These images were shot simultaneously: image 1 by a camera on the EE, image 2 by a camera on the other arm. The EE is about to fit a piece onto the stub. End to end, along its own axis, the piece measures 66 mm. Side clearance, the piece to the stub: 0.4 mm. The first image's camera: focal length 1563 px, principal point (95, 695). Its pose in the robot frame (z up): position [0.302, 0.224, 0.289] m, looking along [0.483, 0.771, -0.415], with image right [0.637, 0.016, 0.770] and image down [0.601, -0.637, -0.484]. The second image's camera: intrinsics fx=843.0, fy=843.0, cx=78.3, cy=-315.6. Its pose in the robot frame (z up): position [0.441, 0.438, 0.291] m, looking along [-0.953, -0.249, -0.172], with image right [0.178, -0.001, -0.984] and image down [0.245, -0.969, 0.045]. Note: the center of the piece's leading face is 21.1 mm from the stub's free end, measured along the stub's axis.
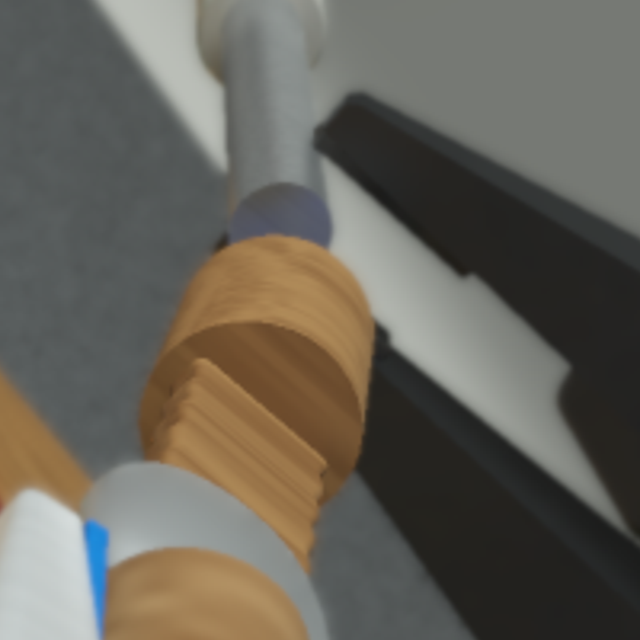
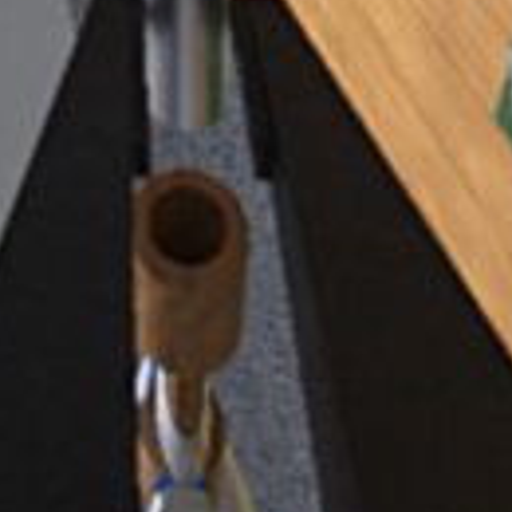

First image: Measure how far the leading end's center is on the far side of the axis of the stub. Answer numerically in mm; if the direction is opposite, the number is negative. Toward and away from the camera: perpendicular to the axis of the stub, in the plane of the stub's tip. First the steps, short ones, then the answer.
The first image: leading end at (274, 332), stub at (280, 233)
The second image: leading end at (187, 224), stub at (186, 99)
Let g be the gap along the axis, d the offset away from the first image's camera, and s the offset to the right in the first image
s ≈ -1.3 mm
In the first image it looks 7.6 mm out along the axis: 0.42 g + 0.91 d + 0.01 s = 7.6
In the second image it looks 14.7 mm out along the axis: 0.75 g + 0.44 d + 0.48 s = 14.7
Solving: g = 21.3 mm, d = -1.5 mm
Answer: -1.5
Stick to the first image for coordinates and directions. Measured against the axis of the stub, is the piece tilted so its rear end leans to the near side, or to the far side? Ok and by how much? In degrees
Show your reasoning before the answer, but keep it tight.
If it were straight, the piece would be seen about 28° from end-on
It's seen about 21° from end-on
Its rear end leans 28 - 21 = 7° to the near side, so its leading end points to the far side
Answer: Near side, 7°
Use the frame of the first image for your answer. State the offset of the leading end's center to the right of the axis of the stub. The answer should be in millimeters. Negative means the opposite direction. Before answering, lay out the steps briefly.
Leading end at (274, 332), stub at (280, 233)
Gap along the axis ≈ 21.1 mm
Pushed straight on, it lands at (265, 221)
Its miss has a component of 14.6 px left
Scale that way ≈ 10.95 px/mm
Offset = 14.6 / 10.95 = 1.3 mm
Answer: -1.3
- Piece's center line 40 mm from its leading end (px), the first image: (212, 568)
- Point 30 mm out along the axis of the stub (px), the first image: (297, 400)
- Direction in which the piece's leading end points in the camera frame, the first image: [0.19, -0.55, 0.81]
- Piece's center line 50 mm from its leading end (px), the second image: (182, 424)
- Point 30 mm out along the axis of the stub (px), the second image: (188, 291)
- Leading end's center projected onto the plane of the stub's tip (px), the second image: (186, 88)
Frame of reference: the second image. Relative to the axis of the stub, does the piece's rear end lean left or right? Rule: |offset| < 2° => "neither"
neither
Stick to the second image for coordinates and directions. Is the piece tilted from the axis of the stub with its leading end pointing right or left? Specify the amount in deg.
Right, 1°
